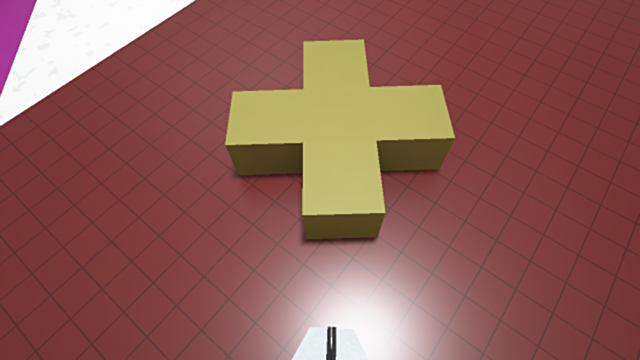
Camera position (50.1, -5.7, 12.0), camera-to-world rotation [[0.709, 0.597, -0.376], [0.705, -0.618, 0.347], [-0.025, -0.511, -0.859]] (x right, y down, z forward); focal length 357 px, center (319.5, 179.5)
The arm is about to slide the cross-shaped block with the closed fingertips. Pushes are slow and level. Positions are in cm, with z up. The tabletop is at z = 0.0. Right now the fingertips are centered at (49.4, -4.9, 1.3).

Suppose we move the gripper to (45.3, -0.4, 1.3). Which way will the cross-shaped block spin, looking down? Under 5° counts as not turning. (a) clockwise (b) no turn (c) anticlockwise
b
